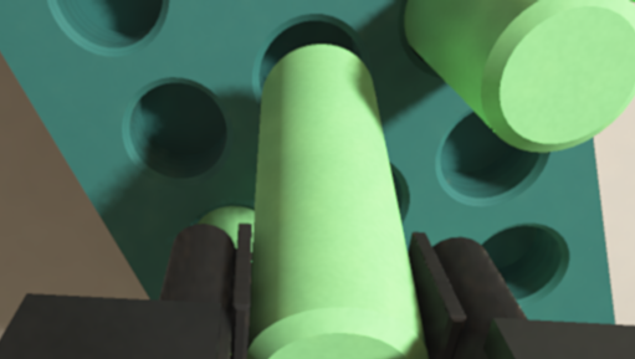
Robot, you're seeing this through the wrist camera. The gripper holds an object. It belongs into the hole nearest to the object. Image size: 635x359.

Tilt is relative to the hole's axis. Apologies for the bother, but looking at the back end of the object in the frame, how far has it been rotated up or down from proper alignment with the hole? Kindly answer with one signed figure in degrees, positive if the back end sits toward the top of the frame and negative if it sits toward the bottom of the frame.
-12.2°
